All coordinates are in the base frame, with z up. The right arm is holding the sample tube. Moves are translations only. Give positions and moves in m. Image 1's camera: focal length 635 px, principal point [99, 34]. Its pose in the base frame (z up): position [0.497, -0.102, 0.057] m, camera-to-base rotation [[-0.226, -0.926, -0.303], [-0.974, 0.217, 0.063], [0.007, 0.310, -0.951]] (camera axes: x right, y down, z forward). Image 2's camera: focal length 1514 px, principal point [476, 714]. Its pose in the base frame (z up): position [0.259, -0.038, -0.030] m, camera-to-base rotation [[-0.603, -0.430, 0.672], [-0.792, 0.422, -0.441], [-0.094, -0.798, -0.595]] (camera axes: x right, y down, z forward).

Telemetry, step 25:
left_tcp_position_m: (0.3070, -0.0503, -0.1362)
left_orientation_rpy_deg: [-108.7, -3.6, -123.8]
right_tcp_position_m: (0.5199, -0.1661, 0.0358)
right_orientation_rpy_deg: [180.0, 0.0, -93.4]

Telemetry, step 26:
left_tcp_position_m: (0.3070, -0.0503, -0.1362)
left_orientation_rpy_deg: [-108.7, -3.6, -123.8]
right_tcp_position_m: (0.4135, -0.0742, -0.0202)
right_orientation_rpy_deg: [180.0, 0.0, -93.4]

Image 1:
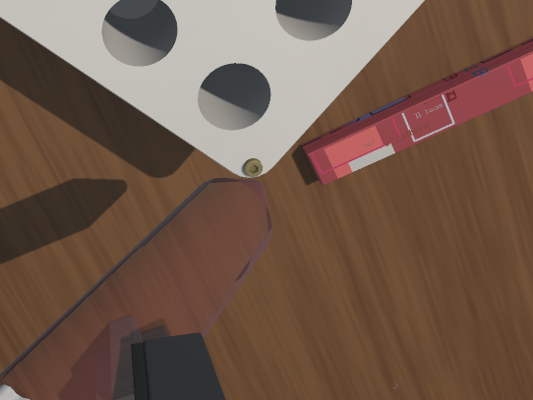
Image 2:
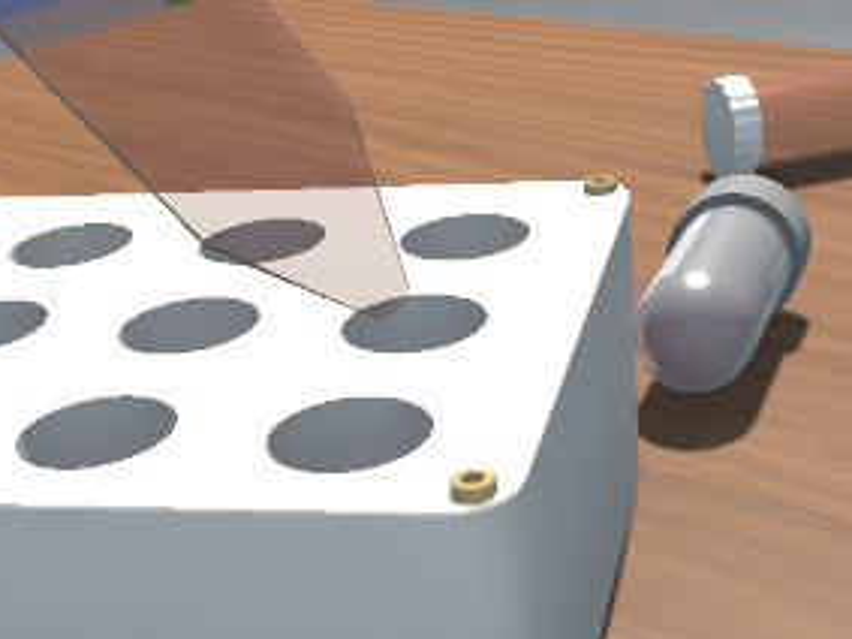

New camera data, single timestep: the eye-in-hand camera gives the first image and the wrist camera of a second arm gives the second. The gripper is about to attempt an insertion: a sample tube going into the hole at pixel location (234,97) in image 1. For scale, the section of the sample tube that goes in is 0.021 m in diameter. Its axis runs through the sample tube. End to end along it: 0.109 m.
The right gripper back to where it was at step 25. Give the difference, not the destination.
(0.1064, -0.0919, 0.0560)
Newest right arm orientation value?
[180.0, 0.0, -93.4]
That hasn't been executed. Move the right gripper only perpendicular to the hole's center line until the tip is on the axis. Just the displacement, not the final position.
(0.0172, -0.0019, 0.0000)
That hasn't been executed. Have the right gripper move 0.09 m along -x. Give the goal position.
(0.3235, -0.0742, -0.0202)
